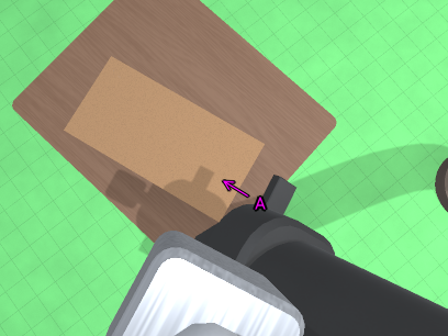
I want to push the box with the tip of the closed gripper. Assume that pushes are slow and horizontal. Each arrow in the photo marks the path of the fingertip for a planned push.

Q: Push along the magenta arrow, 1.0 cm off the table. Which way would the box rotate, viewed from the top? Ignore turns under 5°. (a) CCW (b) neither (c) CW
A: b
